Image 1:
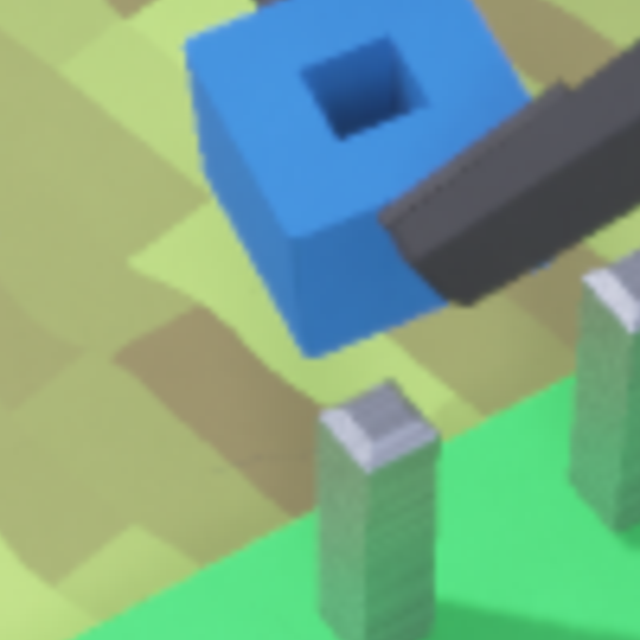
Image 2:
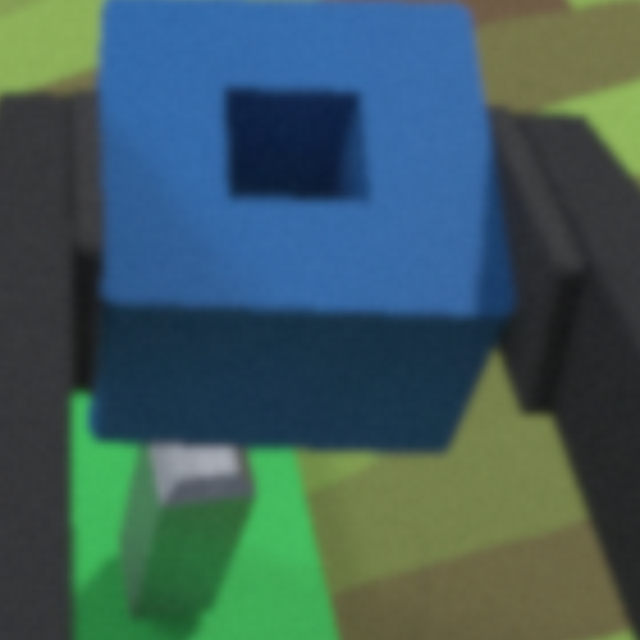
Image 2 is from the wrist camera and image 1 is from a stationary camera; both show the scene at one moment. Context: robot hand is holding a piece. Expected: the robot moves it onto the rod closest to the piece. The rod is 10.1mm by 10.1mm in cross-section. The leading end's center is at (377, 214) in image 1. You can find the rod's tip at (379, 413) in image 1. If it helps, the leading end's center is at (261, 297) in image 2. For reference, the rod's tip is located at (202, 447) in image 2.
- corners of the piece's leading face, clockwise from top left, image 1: (198, 168), (444, 70), (560, 262), (306, 364)
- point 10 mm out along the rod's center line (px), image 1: (380, 359)
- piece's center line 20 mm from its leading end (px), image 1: (365, 98)
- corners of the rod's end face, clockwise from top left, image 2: (168, 423), (226, 416), (237, 471), (178, 478)
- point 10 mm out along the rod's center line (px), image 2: (214, 408)
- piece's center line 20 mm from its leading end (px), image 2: (292, 157)
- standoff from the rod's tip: 34 mm
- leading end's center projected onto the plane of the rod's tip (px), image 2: (215, 446)
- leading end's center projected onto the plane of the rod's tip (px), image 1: (373, 406)
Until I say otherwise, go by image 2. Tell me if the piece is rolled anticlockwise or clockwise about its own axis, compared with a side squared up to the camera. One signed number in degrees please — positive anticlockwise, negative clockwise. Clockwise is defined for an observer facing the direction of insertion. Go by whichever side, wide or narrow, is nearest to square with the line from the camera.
13
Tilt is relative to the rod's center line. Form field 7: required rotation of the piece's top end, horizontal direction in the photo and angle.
Right, 3°
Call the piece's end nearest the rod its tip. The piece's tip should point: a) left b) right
a
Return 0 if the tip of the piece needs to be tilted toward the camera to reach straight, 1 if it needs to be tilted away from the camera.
1
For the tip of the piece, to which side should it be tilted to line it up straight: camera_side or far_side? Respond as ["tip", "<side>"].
["tip", "far_side"]
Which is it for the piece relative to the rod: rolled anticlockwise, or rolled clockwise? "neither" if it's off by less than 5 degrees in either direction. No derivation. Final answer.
clockwise
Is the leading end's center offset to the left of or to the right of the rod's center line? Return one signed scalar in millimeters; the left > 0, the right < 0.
-1
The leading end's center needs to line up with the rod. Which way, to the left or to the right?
left
